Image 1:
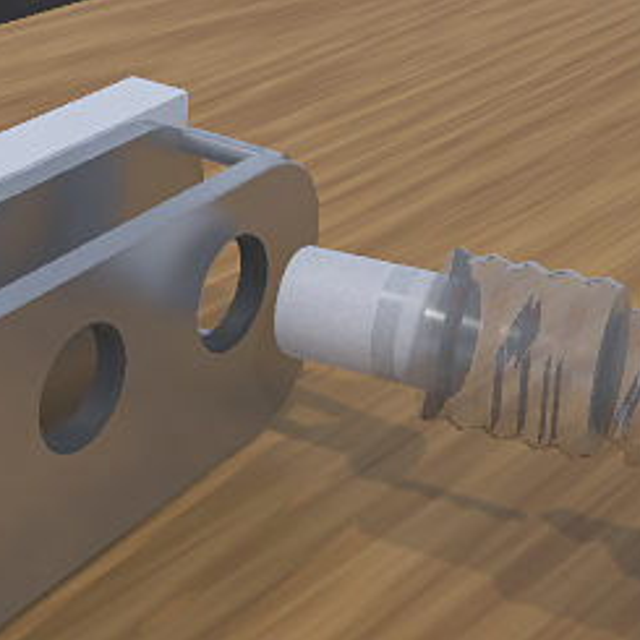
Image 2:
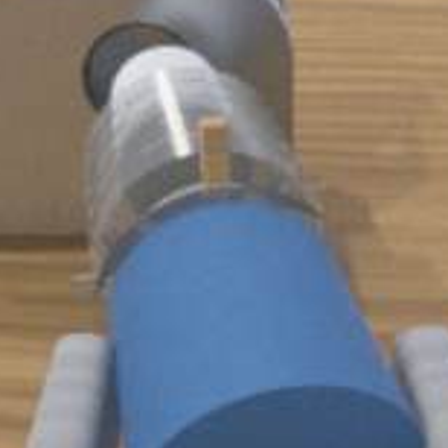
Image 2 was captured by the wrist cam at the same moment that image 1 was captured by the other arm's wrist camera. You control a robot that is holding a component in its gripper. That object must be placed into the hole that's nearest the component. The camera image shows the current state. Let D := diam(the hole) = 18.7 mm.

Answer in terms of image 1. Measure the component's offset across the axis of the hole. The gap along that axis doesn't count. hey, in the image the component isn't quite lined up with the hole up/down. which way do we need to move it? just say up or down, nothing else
down
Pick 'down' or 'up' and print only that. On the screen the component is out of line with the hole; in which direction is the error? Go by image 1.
up
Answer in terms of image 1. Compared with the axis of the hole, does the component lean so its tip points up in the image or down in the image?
down
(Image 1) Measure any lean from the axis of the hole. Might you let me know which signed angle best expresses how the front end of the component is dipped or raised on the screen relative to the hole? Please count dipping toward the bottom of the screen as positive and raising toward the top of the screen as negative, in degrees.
+6°
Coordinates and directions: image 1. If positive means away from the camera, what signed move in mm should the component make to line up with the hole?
-4 mm
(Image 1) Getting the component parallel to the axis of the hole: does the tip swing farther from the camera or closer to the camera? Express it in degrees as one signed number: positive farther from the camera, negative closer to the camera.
+7
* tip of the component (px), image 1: [295, 299]
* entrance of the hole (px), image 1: [233, 293]
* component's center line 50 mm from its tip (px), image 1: [608, 372]
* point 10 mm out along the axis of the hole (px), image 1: [284, 312]
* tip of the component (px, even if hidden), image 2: [165, 98]
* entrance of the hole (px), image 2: [140, 78]
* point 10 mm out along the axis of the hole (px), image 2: [134, 101]
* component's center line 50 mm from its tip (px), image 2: [210, 252]
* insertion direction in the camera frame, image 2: [0.03, -0.42, 0.91]
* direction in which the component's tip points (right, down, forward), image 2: [-0.14, -0.39, 0.91]
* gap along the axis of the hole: 0.9 cm
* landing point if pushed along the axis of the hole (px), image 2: [168, 78]
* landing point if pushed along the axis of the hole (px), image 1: [250, 283]
